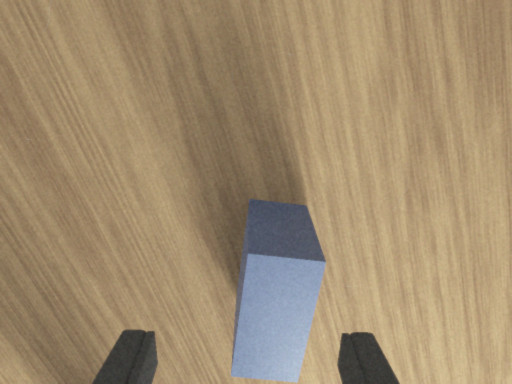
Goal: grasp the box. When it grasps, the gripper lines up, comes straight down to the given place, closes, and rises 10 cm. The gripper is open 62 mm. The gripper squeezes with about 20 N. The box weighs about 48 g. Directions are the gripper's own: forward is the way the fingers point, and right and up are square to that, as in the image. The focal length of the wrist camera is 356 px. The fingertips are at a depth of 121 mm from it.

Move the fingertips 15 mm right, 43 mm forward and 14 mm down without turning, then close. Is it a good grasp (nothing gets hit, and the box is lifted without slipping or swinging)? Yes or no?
No

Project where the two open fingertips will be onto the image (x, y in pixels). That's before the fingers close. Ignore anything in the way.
[214, 298] and [347, 299]

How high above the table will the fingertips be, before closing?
73 mm

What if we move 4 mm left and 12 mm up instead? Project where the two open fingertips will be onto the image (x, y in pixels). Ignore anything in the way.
[141, 318] and [331, 320]

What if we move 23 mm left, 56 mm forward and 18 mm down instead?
[141, 287] and [264, 289]
